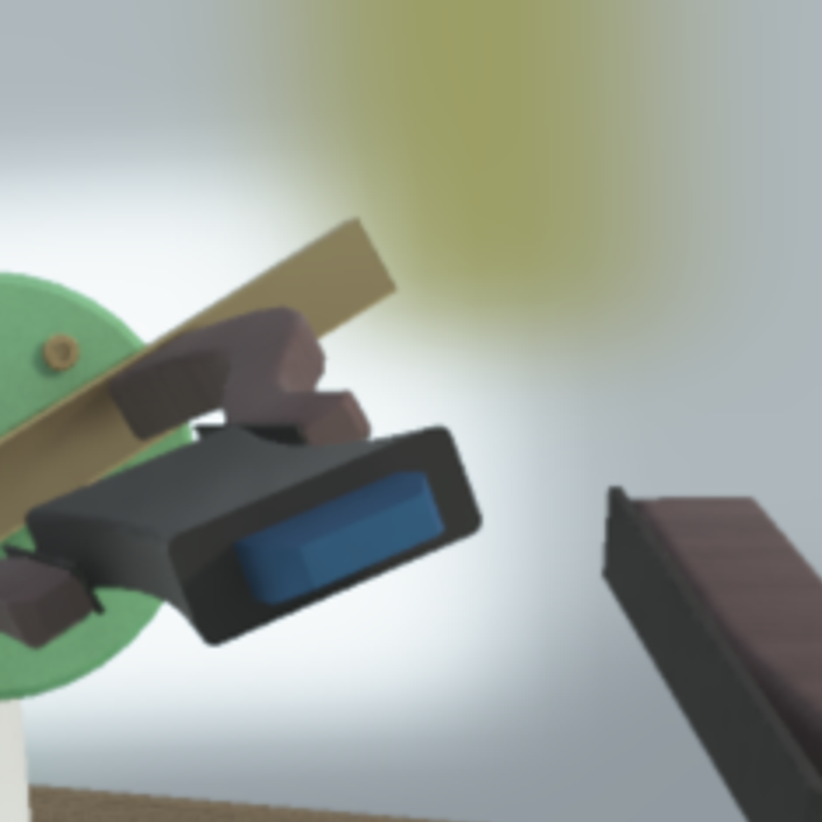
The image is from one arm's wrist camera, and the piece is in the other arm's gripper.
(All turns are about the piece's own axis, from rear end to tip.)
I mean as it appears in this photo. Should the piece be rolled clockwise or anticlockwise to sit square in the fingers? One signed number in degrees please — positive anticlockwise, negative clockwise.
9.6

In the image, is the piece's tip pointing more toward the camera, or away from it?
Toward
